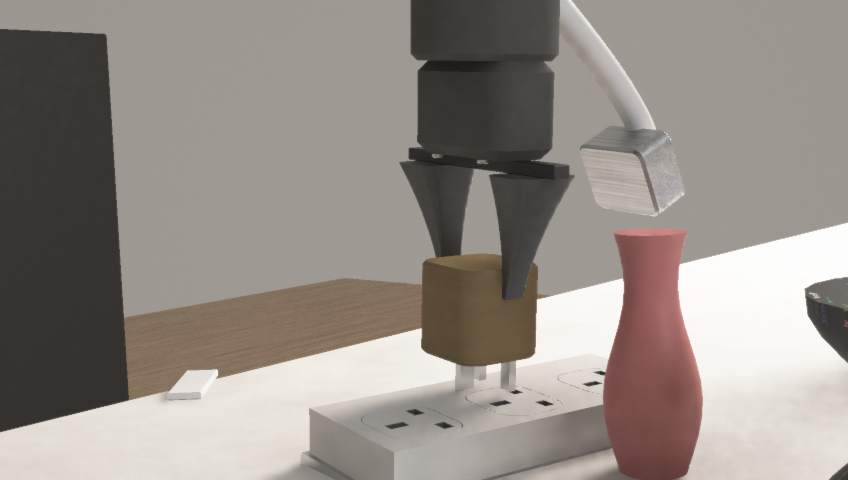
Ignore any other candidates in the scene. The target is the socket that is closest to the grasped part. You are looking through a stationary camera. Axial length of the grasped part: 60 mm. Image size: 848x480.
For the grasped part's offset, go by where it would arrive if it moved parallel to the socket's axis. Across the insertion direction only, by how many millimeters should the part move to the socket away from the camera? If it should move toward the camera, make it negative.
-8.3 mm

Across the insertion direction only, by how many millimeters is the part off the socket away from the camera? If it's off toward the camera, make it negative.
+8.3 mm

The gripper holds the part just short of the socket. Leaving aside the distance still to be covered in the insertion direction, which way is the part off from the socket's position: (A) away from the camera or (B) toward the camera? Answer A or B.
A

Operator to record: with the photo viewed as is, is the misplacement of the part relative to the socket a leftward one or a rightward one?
Leftward
